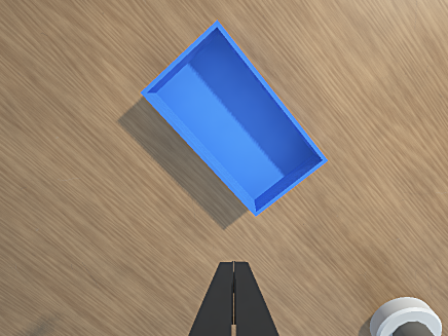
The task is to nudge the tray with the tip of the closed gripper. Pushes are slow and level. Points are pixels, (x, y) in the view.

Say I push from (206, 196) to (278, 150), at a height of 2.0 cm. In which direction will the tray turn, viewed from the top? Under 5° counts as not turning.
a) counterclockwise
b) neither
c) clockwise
a

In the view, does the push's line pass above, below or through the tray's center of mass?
Below it

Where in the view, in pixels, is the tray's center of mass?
(238, 125)

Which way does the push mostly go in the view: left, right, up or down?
right
